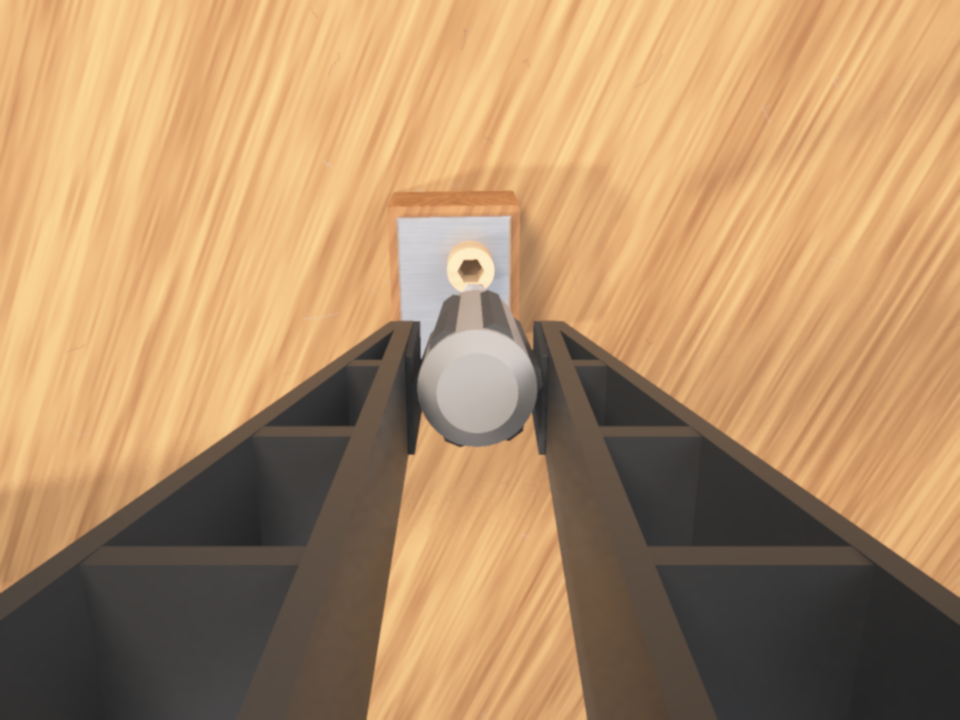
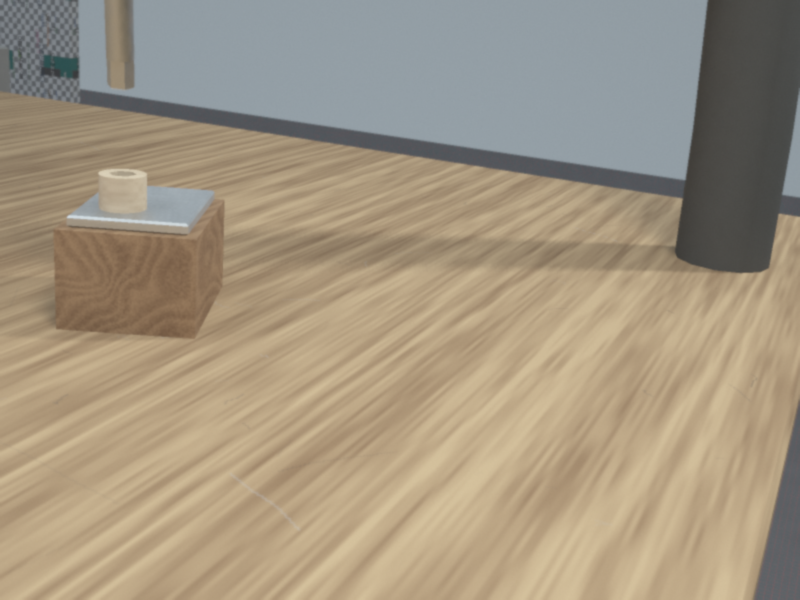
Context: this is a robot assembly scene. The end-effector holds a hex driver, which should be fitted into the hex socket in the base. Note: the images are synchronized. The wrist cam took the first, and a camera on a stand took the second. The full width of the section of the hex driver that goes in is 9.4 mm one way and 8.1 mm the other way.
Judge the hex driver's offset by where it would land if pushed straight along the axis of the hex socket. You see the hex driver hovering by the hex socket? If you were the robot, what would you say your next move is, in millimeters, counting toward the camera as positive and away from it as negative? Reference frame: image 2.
+1.0 mm
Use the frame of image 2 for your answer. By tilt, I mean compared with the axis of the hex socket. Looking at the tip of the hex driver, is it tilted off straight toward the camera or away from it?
Away
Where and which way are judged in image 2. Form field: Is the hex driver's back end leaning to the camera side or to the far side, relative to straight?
The back end leans 10° to the camera side.
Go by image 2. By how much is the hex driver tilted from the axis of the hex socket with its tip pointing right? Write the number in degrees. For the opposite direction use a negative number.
1
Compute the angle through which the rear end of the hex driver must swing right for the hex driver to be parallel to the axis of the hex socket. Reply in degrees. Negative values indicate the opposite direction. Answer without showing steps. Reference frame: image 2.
1
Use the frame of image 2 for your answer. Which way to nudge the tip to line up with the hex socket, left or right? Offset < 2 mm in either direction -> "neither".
neither
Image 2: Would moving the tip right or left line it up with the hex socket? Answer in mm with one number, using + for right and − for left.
0.4
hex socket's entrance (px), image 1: (470, 271)
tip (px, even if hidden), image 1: (475, 296)
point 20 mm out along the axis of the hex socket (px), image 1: (472, 285)
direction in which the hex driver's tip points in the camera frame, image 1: [0.00, -0.17, 0.99]
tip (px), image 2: (121, 86)
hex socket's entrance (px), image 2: (122, 173)
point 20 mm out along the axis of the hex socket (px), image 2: (122, 116)
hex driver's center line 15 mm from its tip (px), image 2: (119, 43)
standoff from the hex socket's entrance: 30.1 mm
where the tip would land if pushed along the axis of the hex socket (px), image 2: (121, 173)
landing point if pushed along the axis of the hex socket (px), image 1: (472, 273)
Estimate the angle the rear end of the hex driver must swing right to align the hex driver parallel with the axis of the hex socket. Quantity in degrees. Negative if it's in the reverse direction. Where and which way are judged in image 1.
1
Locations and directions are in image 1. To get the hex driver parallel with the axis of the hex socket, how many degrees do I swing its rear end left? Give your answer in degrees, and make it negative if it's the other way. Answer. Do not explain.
-1
